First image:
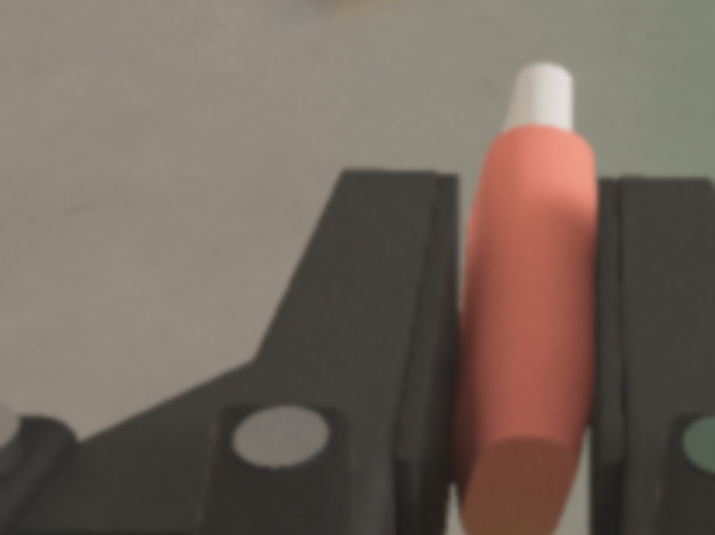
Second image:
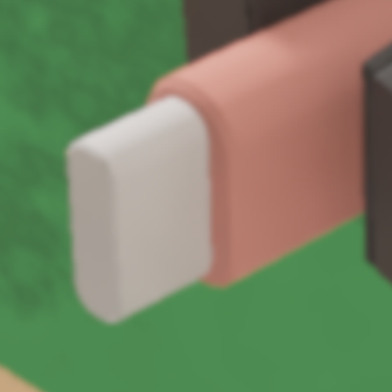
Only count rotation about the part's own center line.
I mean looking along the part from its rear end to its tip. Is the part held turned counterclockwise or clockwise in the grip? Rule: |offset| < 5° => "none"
Clockwise

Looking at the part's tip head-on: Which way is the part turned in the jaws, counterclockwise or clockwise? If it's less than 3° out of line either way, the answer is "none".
Counterclockwise

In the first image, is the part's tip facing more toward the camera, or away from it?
Away
